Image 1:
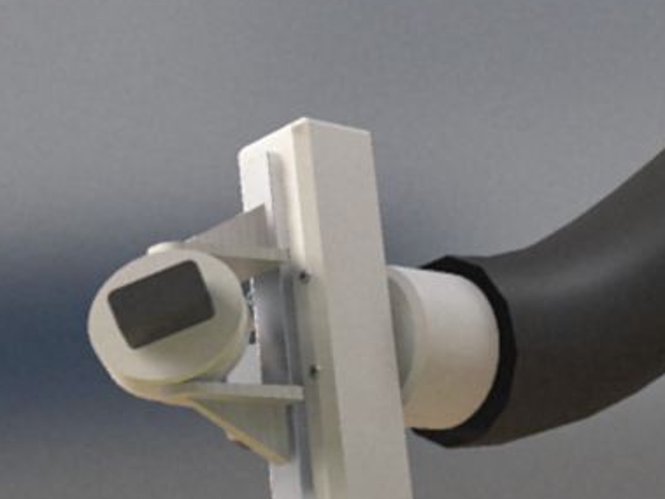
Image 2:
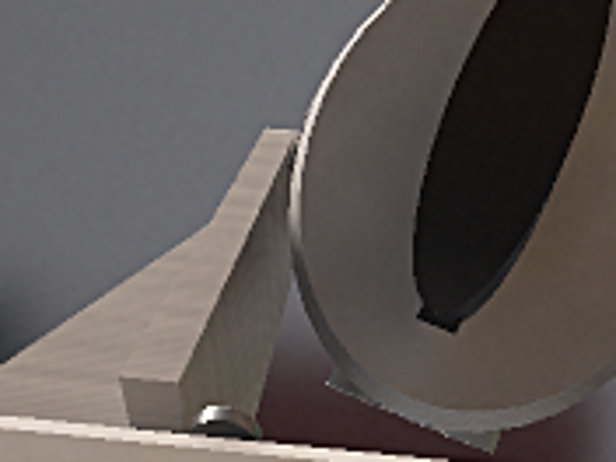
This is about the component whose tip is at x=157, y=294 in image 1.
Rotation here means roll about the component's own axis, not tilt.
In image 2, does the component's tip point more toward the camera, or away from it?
Away
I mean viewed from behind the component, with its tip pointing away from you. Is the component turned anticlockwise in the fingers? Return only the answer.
No
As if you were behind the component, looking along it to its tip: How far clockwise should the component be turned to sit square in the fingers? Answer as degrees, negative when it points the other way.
-16.6
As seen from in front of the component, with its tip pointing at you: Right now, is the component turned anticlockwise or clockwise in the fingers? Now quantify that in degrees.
16.6 degrees anticlockwise
